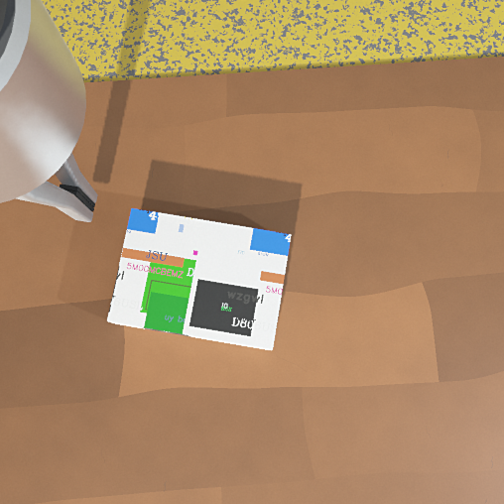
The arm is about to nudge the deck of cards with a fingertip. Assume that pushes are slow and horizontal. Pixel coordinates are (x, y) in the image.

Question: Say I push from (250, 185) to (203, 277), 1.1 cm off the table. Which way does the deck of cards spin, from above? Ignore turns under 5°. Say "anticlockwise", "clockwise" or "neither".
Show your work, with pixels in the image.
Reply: In the image, it goes mostly down.
The center of mass is at (202, 280).
The push's line passes through the center of mass.
Pushing down, through the center of mass, slides it with almost no turn.
Answer: neither
